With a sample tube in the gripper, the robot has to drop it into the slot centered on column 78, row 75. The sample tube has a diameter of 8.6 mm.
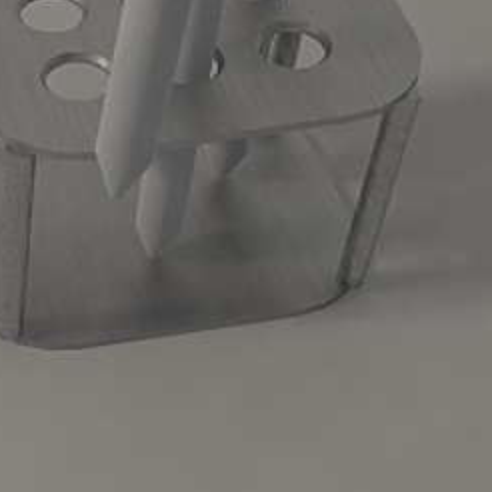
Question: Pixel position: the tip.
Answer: (116, 193)

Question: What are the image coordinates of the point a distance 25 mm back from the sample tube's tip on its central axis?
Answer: (147, 50)

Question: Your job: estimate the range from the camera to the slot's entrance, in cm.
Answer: 28.4 cm

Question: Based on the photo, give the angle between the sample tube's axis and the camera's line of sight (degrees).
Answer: 50.1°

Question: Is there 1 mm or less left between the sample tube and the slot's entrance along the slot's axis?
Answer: No

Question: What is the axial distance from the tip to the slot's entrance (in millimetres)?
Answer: 8.6 mm

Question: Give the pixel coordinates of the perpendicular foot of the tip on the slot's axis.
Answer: (82, 32)

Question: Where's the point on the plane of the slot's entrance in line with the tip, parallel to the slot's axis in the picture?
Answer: (110, 236)

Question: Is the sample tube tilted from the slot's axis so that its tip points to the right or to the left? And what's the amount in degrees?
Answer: Left, 3.8°

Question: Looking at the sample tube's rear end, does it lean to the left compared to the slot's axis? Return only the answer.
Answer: No

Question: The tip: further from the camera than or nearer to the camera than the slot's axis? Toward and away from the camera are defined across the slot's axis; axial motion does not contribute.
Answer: Nearer

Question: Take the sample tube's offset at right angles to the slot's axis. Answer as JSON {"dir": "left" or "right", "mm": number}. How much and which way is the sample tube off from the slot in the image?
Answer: {"dir": "right", "mm": 7.8}

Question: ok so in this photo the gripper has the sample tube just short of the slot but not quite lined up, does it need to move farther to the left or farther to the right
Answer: farther to the left
